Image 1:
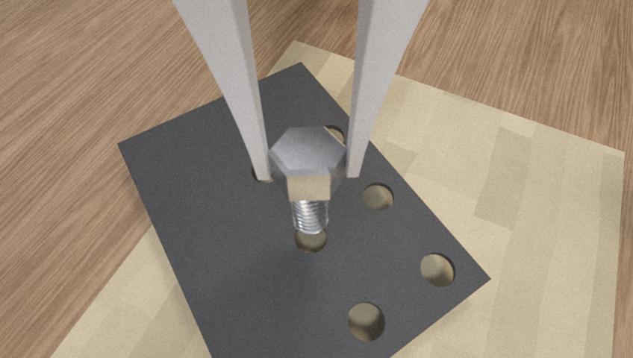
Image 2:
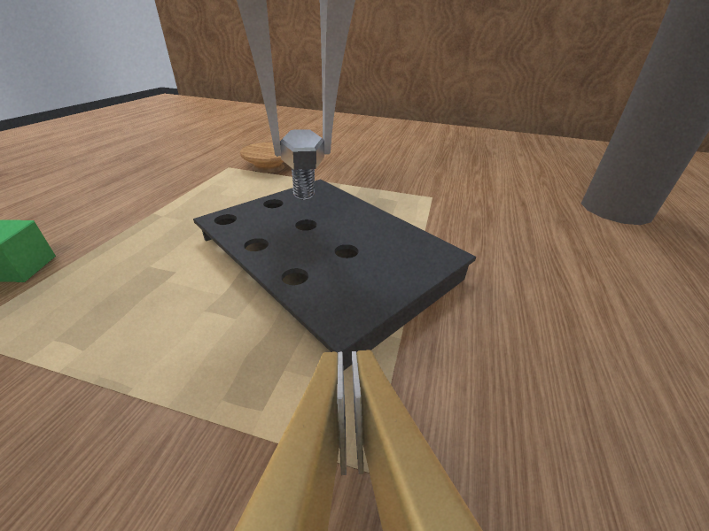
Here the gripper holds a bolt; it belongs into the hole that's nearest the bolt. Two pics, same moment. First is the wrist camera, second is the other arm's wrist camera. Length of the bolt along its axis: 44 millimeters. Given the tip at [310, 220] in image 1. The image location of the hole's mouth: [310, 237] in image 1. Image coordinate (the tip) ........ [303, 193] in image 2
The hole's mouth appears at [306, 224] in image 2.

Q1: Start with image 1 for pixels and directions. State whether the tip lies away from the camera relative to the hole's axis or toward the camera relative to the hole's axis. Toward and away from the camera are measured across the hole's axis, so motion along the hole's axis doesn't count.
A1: toward
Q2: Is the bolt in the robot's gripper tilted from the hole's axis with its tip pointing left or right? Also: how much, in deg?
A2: right, 1 degree
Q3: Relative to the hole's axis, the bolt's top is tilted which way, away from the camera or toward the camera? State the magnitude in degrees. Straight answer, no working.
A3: away, 13 degrees
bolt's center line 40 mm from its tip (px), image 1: [307, 155]
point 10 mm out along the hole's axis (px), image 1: [310, 230]
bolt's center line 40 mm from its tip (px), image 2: [302, 144]
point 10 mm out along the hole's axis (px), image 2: [305, 213]
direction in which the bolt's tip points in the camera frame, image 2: [-0.09, 0.64, 0.76]
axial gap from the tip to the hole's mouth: 25.9 mm
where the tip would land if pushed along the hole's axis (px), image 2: [305, 224]
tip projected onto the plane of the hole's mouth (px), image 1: [311, 239]
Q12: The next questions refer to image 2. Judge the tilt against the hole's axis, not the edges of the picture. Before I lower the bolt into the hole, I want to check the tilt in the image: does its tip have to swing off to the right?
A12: Yes
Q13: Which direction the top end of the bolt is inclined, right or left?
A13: It is inclined to the right.
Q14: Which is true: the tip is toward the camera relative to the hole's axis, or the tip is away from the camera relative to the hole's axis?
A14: away
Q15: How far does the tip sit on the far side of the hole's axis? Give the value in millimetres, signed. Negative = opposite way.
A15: 1.4
